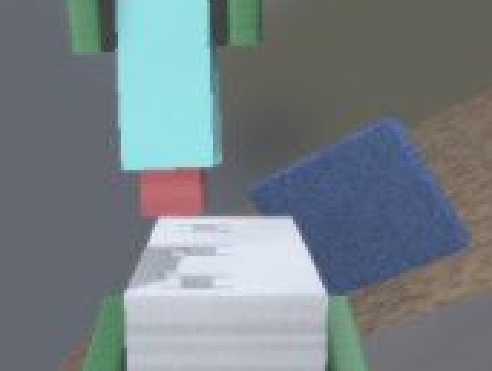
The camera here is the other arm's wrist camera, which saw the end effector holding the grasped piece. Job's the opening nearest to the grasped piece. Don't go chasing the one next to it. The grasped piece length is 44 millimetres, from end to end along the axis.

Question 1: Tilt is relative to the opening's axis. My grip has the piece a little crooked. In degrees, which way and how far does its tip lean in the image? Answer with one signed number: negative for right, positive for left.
-2°
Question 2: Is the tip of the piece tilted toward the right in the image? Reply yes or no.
yes
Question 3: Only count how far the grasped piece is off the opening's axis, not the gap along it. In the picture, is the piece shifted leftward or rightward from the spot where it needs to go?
It's shifted leftward.
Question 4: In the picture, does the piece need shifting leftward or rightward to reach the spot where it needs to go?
It needs shifting rightward.
